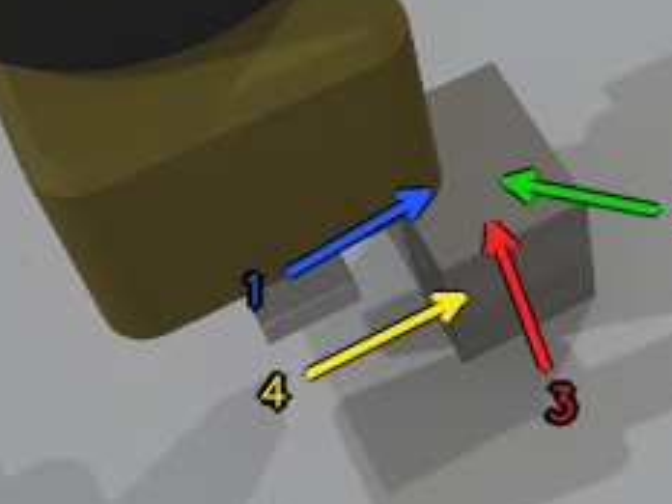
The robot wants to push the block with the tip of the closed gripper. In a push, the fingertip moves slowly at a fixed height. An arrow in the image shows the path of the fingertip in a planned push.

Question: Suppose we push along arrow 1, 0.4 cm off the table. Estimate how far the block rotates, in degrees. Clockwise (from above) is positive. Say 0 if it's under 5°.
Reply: 29
